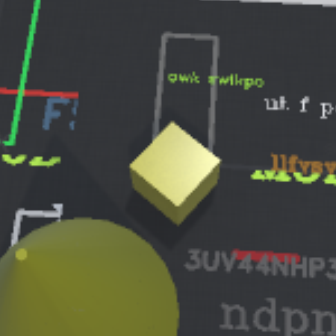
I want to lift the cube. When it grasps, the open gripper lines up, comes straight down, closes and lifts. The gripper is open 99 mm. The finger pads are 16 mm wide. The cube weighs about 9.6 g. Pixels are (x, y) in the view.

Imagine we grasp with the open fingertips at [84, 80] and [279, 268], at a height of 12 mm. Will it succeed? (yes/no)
yes
